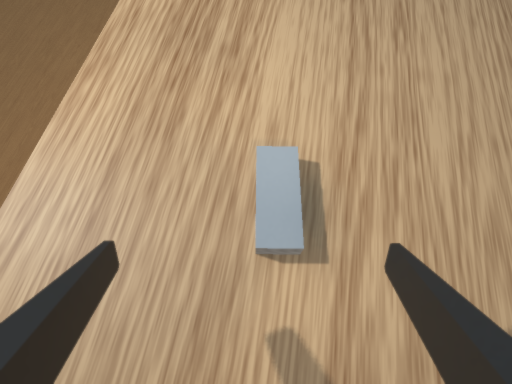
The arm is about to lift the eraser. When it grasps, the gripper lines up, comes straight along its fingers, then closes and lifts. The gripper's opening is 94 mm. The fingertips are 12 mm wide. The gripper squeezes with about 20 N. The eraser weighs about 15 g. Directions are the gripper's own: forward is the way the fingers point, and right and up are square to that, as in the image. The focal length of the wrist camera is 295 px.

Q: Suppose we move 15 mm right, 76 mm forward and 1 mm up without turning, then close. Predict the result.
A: It's held firmly, and lifts cleanly.

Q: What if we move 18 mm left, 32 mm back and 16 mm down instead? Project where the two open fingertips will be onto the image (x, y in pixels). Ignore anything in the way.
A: (11, 371) and (356, 372)
